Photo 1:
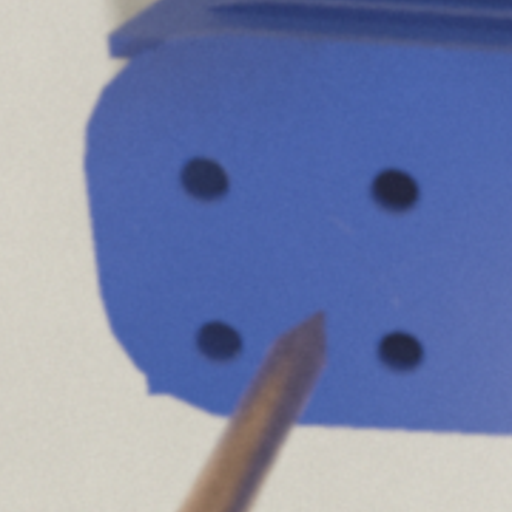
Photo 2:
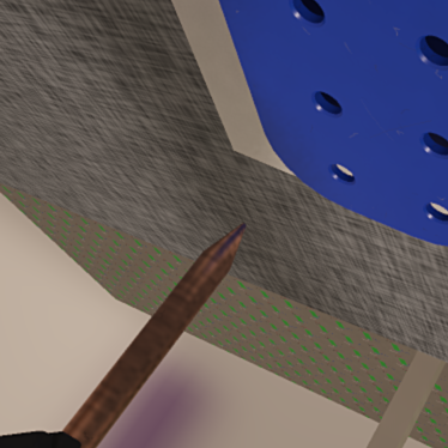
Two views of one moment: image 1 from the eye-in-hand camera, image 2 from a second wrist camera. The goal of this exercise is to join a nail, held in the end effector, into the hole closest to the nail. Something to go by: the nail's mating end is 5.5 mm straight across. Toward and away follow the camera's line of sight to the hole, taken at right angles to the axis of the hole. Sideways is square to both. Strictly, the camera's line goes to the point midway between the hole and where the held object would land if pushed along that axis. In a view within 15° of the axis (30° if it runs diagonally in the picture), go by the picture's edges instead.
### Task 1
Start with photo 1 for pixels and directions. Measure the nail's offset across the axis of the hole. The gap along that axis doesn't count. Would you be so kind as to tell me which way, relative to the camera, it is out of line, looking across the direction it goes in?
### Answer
Away from the camera
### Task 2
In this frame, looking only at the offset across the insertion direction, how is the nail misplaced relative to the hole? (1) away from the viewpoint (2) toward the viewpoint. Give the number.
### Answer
1
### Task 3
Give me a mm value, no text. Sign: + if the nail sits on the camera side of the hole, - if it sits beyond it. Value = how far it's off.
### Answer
-1
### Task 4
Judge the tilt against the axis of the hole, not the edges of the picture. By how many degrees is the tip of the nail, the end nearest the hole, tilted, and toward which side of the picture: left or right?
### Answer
2° to the left
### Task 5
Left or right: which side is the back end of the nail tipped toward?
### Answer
Right
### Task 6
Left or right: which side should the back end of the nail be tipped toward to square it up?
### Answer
Left
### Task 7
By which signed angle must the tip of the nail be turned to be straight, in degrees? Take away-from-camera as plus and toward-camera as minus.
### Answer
-2°
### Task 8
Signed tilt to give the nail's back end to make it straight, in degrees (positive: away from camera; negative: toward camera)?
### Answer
+2°
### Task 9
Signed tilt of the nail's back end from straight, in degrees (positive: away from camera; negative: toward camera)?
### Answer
-2°
